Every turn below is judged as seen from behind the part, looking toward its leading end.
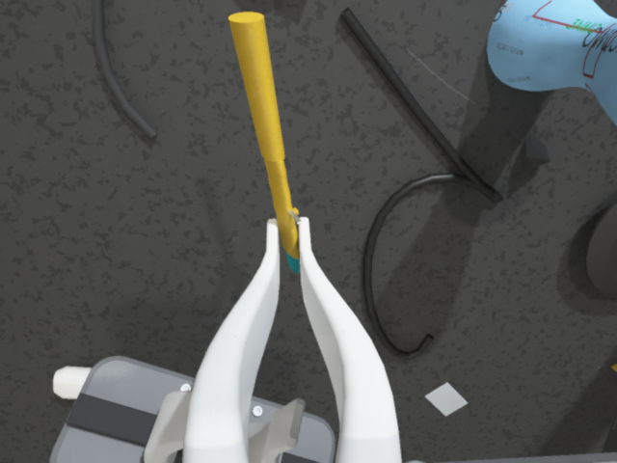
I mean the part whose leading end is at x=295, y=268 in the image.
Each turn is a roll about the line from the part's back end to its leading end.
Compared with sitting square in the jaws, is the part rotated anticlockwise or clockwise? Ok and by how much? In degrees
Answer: Anticlockwise, 22 deg
